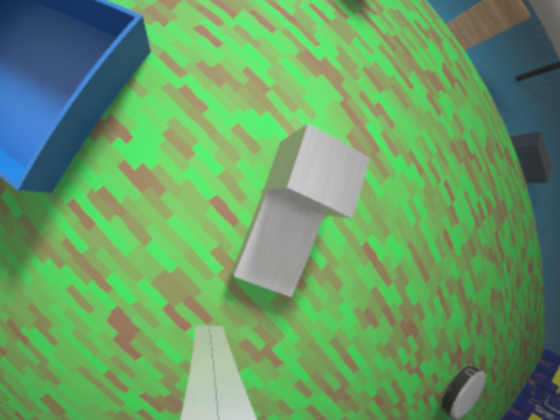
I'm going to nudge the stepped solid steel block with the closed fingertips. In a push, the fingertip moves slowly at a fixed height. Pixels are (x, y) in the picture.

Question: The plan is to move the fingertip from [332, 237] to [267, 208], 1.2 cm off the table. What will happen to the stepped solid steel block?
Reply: It slides, and turns clockwise by about 50° (seen from above).
